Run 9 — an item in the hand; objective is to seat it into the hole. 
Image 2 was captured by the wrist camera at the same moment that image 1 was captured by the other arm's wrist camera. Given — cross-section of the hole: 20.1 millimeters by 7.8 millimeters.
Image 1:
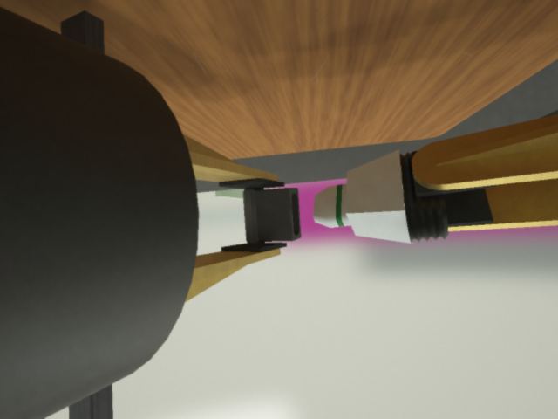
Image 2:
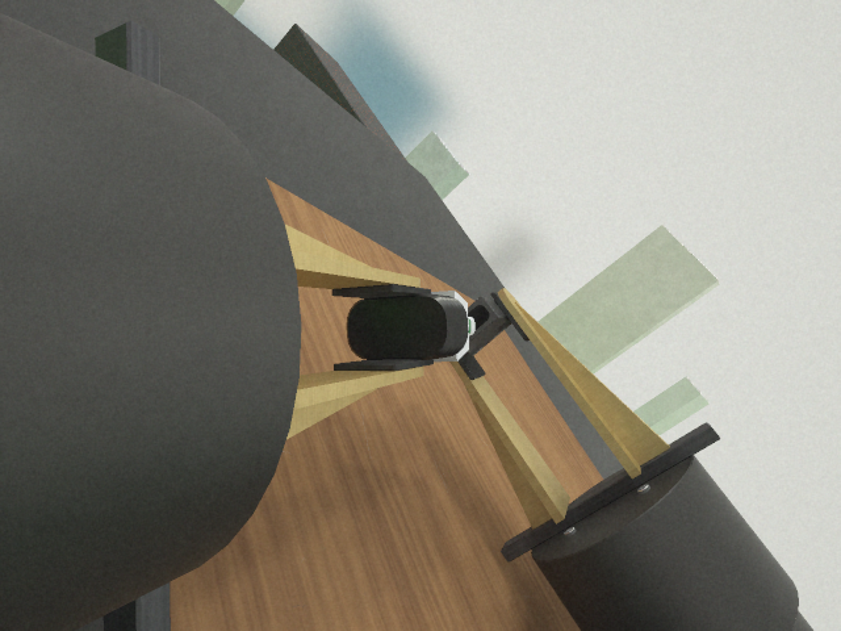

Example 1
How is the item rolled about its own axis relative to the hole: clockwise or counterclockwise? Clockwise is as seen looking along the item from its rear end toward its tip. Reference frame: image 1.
Clockwise
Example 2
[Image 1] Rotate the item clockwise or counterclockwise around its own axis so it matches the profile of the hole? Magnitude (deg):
Counterclockwise, 38.1 degrees
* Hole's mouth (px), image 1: (295, 213)
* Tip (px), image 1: (315, 208)
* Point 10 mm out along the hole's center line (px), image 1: (316, 212)
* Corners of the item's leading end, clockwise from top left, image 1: (314, 193), (318, 199), (316, 223), (312, 217)
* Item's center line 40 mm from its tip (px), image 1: (409, 195)
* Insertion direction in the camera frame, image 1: [-0.92, 0.05, 0.40]
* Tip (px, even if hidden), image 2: (457, 326)
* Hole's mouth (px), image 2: (468, 324)
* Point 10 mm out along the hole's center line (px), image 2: (461, 323)
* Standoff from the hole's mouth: 9.8 mm
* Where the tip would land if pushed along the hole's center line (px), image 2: (465, 327)
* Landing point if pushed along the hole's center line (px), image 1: (295, 209)
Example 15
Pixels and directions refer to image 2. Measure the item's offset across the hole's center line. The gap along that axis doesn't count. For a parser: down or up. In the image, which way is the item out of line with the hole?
down
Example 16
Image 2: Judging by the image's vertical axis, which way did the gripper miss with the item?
Down
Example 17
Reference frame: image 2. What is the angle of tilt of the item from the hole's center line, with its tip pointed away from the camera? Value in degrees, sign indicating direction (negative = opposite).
-3.3
